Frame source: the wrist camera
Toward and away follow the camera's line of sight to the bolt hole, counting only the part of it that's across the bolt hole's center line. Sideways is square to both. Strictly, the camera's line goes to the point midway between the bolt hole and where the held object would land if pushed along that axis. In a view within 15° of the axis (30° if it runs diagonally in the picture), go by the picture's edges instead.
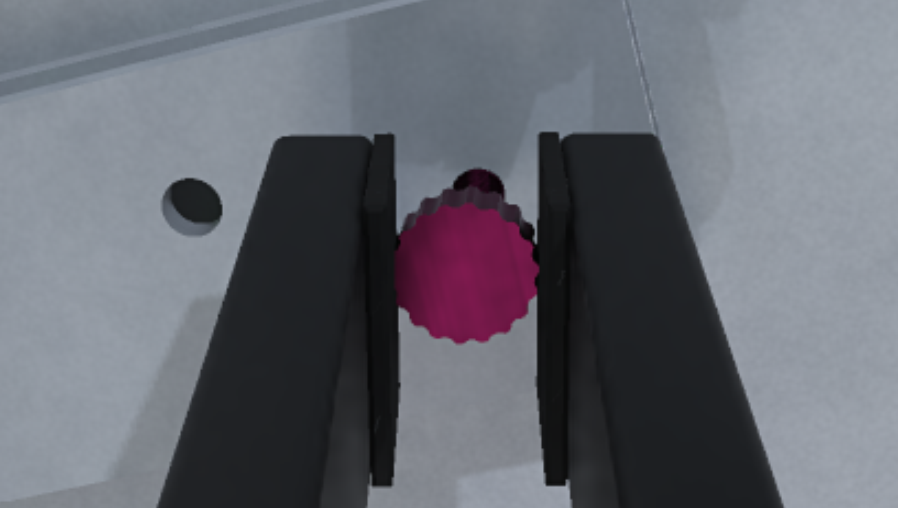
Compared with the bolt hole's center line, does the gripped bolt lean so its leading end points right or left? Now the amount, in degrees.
left, 0.5°

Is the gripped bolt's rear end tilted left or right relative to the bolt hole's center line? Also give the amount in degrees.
right, 0.5°

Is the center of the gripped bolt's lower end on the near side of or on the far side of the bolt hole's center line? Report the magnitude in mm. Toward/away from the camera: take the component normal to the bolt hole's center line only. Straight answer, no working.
near side, 13.4 mm

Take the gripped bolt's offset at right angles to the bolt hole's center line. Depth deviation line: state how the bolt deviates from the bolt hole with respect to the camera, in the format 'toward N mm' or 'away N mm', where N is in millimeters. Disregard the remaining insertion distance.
toward 13.4 mm
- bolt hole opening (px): (191, 207)
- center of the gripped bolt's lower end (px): (478, 193)
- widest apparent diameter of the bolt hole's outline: 62 px
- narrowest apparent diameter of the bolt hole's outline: 57 px
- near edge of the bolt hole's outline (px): (202, 181)
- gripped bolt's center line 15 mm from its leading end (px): (468, 248)
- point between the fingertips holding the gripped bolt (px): (467, 263)
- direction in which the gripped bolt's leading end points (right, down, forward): [0.07, -0.37, 0.93]
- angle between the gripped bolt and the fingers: 3.5°

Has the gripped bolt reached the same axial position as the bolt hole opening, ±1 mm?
no
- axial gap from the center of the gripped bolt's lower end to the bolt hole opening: 2.9 mm
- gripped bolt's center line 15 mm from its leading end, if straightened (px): (466, 249)
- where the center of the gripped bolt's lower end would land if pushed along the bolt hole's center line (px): (480, 183)
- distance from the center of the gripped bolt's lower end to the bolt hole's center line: 27.0 mm
